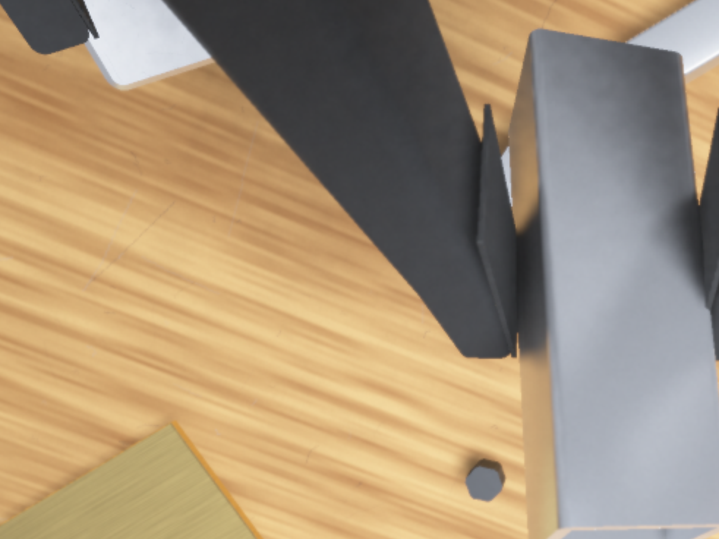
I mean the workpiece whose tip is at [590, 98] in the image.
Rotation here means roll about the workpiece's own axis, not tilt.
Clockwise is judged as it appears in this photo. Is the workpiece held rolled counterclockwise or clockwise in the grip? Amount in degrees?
16 degrees clockwise
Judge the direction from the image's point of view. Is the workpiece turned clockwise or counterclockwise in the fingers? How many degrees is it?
16 degrees clockwise
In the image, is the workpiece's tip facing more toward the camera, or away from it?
Away
